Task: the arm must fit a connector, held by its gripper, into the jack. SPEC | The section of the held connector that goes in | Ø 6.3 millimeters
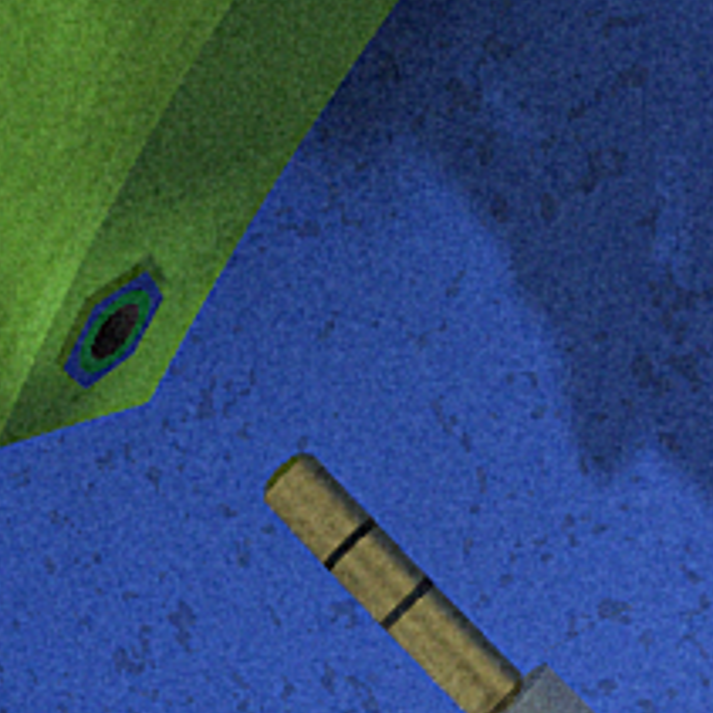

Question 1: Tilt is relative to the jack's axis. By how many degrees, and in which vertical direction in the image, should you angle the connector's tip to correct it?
8° down
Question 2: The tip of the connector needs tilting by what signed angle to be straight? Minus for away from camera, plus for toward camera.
-5°
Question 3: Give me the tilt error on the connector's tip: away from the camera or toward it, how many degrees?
Toward the camera, 5°
